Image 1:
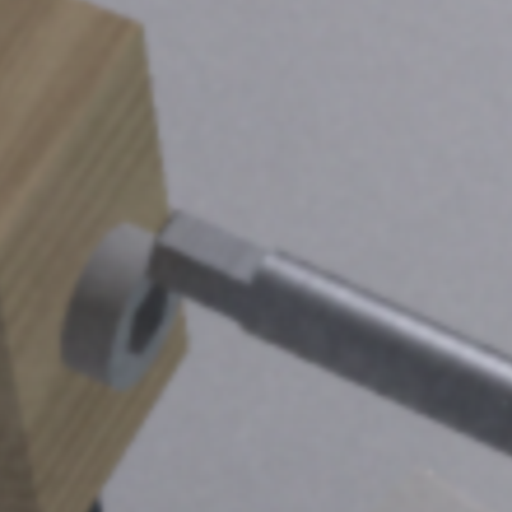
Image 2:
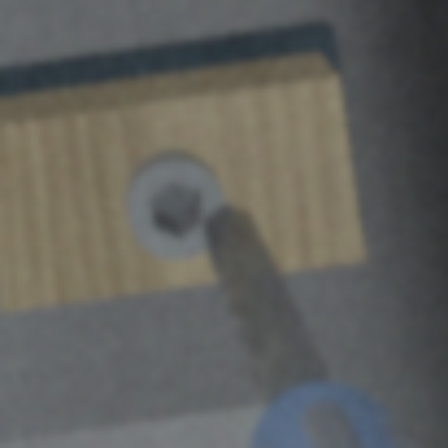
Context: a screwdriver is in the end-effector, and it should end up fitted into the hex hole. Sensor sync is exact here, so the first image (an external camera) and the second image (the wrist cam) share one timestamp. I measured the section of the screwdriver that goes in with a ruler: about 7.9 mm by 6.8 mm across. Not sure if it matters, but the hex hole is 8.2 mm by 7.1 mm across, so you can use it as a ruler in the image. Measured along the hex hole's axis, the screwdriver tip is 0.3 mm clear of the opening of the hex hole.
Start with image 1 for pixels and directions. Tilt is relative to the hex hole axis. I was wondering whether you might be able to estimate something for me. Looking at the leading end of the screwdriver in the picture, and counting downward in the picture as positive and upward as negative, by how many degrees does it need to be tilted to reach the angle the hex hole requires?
+2°

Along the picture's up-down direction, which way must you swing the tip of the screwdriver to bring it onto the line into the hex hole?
Downward

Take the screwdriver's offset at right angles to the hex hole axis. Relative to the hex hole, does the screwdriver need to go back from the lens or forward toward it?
Back from the lens, 4.4 mm.
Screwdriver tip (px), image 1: (165, 245)
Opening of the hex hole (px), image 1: (148, 317)
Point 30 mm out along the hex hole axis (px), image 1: (447, 444)
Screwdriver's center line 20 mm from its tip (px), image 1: (360, 336)
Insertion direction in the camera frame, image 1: [-0.88, -0.33, 0.33]
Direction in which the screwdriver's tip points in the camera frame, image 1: [-0.86, -0.36, 0.35]
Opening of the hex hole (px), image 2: (176, 210)
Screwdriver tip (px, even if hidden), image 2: (228, 229)
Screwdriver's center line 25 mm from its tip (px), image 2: (252, 285)
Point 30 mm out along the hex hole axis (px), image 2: (200, 285)
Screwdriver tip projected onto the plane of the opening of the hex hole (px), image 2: (228, 229)
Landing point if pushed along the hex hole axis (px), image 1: (162, 244)

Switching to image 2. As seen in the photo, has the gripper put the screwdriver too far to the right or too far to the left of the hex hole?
It has put it too far to the right.

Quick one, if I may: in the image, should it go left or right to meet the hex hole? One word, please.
left
